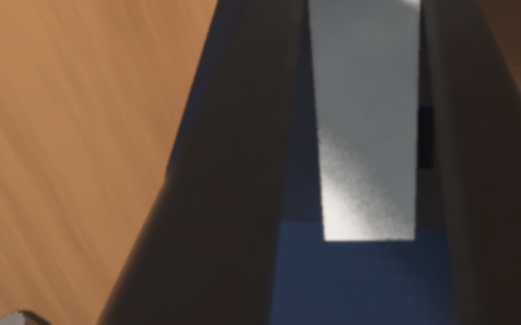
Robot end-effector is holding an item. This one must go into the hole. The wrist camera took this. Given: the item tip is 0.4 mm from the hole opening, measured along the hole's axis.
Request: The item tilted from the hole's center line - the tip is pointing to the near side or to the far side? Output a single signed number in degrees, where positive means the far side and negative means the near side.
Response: 0
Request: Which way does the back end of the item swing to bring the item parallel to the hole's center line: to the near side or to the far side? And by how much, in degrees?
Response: 0°
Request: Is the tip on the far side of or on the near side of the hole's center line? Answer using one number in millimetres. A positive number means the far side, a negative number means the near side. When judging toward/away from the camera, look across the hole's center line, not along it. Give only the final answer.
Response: -17.3
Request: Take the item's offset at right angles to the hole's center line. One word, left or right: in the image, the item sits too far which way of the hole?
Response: left
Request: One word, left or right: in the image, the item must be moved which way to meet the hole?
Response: right
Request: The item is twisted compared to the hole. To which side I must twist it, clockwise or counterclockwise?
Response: Clockwise
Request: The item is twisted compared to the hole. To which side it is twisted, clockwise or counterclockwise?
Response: Counterclockwise
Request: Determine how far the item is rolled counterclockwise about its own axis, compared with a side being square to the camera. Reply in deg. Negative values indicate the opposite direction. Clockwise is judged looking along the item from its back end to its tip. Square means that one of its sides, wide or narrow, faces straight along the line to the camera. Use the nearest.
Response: -1
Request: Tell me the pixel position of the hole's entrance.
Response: (393,132)
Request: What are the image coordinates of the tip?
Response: (369,202)
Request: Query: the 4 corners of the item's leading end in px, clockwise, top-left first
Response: (328,168), (410,167), (414,239), (325,240)
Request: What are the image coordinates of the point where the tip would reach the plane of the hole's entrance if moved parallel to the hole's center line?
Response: (369,203)
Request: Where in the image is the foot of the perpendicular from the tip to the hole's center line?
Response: (393,131)
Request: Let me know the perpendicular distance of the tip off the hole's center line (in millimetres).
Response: 17.8 mm
